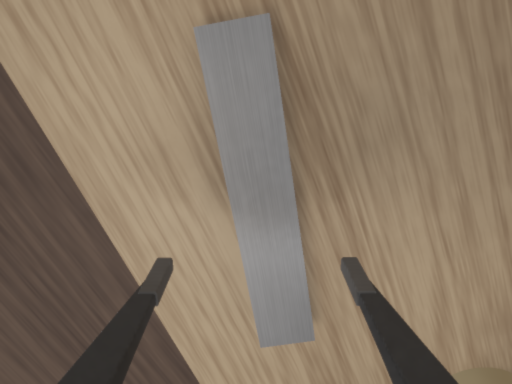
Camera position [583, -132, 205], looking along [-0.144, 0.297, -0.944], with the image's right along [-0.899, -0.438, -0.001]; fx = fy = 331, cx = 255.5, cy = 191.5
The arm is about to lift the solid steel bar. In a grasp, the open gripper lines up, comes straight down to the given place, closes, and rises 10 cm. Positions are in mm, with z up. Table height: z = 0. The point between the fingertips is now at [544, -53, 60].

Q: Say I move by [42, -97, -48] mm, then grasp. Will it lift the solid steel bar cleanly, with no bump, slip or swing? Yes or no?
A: No
